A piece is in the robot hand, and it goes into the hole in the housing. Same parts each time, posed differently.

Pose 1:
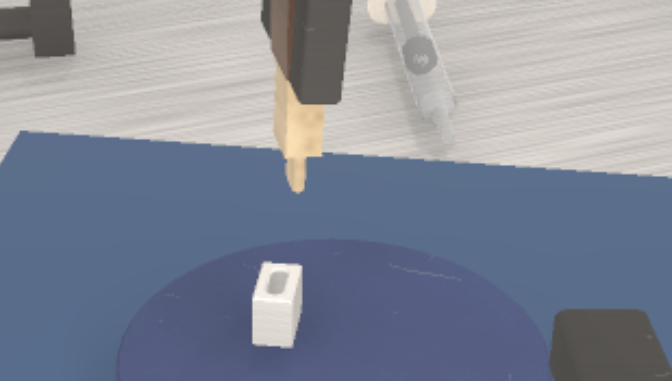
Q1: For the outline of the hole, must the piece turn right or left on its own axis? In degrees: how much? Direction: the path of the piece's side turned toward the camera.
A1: left, 20°
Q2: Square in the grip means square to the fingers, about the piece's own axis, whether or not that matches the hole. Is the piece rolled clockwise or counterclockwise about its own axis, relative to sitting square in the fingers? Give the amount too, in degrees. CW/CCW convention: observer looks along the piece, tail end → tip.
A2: 0°
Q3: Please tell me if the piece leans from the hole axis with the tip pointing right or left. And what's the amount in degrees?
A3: left, 2°
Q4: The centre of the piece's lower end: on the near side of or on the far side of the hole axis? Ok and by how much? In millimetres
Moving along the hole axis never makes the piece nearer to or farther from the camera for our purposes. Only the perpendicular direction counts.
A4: near side, 0.7 mm
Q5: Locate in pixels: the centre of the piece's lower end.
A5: [295, 184]
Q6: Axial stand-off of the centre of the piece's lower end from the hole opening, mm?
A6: 22.4 mm

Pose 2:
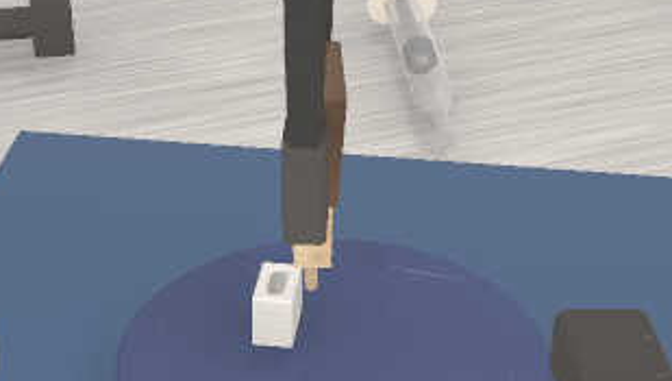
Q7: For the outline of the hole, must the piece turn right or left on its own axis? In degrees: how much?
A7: left, 11°
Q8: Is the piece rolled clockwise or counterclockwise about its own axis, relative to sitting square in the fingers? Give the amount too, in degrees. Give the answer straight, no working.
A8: counterclockwise, 7°
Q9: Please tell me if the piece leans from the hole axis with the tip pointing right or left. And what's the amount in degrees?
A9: 0°
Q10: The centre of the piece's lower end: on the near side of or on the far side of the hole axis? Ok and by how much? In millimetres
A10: near side, 3.9 mm
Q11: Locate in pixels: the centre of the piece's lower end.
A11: [310, 278]
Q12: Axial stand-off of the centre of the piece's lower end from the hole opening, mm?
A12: 3.2 mm

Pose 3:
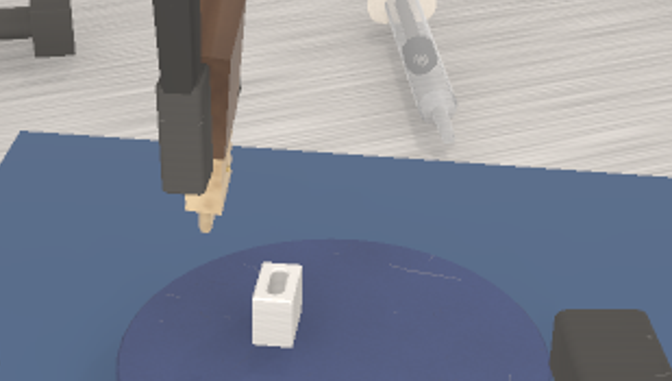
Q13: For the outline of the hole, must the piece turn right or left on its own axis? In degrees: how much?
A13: left, 1°
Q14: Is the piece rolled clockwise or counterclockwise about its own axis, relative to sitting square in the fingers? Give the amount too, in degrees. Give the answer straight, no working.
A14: counterclockwise, 1°
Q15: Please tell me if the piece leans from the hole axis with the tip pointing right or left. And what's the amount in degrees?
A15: left, 2°
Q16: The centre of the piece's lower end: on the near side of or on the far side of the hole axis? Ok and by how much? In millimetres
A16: far side, 2.8 mm
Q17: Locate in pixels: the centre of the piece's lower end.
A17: [207, 220]
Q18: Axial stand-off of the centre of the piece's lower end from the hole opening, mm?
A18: 12.7 mm

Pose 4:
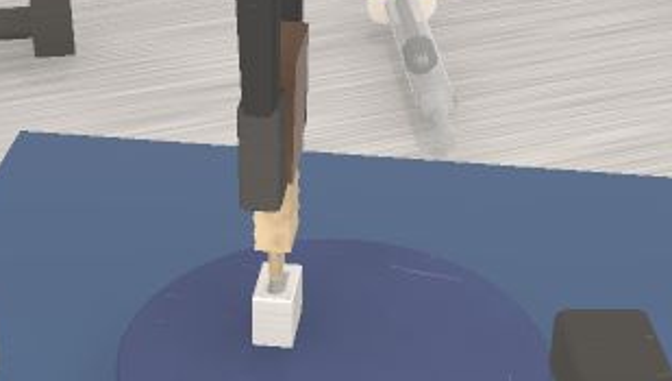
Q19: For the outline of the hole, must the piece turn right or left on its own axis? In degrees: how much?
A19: 0°
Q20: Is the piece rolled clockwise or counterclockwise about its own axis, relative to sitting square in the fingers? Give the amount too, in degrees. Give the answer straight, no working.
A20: 0°
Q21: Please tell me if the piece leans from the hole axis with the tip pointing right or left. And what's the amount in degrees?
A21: 0°
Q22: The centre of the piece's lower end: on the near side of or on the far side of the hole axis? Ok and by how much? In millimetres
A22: 0.0 mm
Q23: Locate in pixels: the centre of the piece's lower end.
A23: [277, 271]
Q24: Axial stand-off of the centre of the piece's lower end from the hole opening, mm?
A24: 2.2 mm

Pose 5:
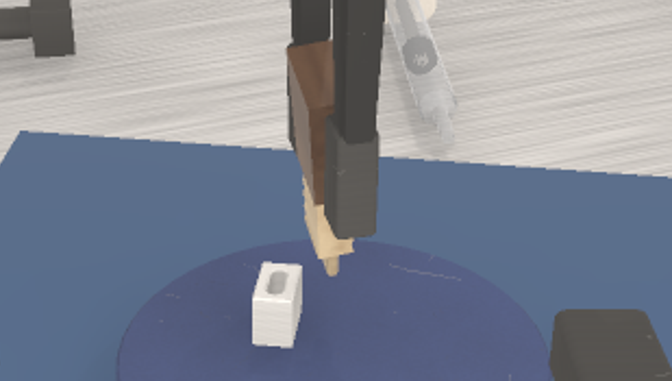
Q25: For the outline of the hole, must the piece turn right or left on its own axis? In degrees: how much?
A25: left, 22°
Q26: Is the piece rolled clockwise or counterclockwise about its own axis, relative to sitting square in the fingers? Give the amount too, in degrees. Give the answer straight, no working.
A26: clockwise, 1°
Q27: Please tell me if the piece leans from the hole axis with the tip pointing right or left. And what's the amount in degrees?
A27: right, 2°
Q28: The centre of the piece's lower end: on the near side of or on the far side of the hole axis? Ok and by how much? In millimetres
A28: far side, 4.5 mm
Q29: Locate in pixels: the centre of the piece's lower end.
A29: [329, 263]
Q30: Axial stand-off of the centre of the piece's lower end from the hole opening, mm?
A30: 1.1 mm

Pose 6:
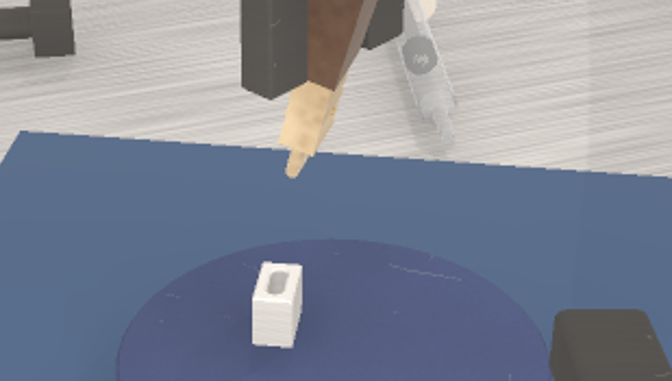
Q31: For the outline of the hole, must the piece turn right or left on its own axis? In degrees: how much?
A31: right, 11°
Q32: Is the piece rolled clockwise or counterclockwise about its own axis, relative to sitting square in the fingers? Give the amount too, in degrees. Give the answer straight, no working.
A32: counterclockwise, 23°
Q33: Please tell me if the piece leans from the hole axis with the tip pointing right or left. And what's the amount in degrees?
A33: left, 12°
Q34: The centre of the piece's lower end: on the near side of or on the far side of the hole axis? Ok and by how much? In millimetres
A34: near side, 0.7 mm
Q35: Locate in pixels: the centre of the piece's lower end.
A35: [295, 167]
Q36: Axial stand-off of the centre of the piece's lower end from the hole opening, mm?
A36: 26.1 mm
